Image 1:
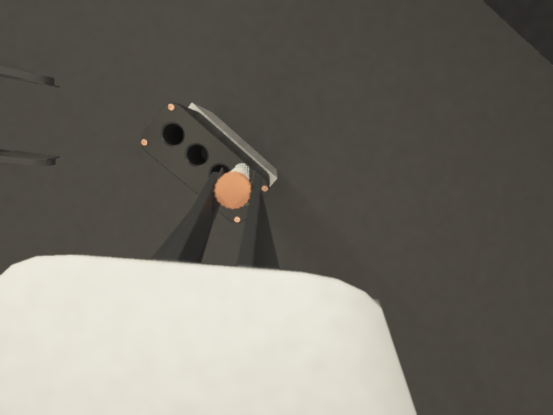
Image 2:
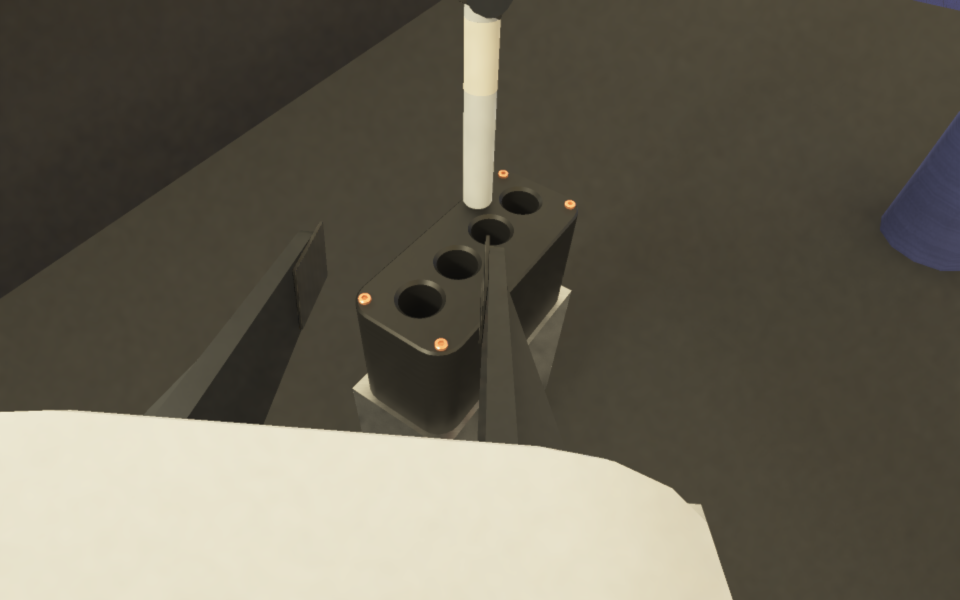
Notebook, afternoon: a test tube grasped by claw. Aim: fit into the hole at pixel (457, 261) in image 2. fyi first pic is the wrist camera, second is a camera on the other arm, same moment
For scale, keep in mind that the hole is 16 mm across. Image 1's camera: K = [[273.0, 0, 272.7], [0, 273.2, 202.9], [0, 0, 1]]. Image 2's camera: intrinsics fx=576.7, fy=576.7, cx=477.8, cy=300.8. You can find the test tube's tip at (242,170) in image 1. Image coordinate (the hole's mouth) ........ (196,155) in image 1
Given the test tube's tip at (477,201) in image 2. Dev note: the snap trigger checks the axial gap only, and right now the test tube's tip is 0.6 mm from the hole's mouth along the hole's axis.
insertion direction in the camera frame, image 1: [0.00, -0.22, 0.98]
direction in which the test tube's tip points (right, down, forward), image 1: [-0.07, -0.20, 0.98]
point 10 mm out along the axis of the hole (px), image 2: (458,242)
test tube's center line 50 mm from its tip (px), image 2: (480,86)
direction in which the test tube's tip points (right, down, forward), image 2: [-0.02, 0.70, 0.71]
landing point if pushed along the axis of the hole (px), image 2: (477,202)
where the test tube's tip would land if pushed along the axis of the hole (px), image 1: (242,170)
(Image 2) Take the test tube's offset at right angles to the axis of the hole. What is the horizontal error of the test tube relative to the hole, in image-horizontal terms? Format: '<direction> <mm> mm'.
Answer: right 6.8 mm
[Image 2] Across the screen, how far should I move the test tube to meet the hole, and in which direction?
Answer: 6.8 mm to the left
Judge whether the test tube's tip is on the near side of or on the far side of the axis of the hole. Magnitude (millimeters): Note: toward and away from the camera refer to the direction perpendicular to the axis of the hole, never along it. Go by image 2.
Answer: far side, 35.6 mm
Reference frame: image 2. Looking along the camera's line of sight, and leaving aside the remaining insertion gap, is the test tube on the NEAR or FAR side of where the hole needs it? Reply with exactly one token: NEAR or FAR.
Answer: FAR
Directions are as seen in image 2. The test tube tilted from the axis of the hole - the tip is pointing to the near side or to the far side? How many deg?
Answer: near side, 4°
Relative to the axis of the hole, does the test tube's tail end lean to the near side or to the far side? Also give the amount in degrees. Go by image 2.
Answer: far side, 4°
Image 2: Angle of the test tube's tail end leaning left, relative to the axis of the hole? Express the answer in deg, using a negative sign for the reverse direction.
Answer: 2
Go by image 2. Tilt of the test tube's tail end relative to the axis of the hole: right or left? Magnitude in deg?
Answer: left, 2°
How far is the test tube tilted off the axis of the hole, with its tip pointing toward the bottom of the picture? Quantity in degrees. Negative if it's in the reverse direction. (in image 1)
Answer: 1
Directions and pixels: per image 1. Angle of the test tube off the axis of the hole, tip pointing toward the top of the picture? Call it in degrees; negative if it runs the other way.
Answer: -1
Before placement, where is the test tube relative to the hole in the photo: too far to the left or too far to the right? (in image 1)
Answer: It's too far to the right.
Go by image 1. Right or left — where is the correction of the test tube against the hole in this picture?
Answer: Left
